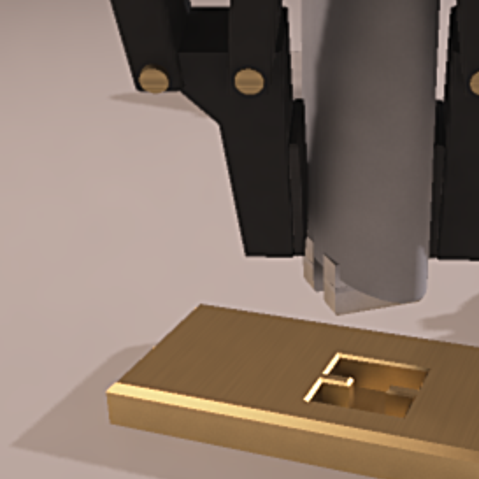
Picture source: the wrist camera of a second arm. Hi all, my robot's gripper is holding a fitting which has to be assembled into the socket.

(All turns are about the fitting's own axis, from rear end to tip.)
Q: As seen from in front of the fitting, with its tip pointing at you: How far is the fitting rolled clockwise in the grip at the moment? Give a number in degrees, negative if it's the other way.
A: 23.9
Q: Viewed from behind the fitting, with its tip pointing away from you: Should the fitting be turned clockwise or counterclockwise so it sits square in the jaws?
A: Clockwise
